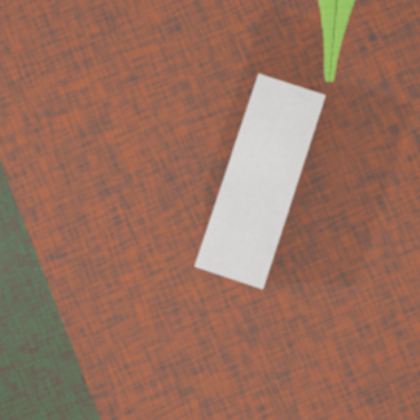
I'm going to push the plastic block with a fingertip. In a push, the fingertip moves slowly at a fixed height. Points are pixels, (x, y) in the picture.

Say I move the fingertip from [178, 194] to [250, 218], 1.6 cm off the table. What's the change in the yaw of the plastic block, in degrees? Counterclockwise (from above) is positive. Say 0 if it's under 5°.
13
